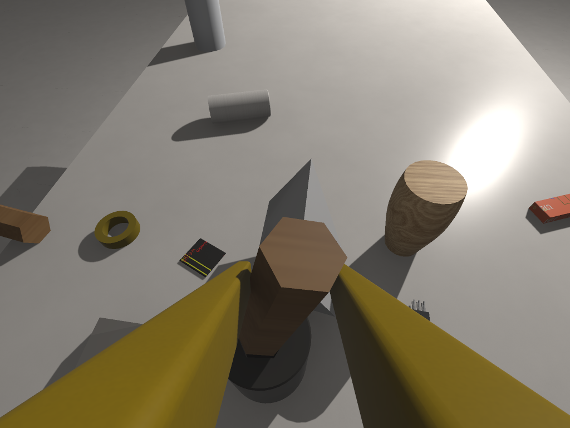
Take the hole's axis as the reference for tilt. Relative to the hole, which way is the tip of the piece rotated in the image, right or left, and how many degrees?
Left, 12 degrees
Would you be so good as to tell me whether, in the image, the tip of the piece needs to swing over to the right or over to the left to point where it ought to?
It needs to swing 12° over to the right.
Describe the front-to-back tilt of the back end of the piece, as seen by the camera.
Leaning toward the camera
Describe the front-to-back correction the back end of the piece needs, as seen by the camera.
Leaning away from the camera
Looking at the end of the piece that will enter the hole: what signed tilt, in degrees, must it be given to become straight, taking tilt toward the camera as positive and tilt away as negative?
5°
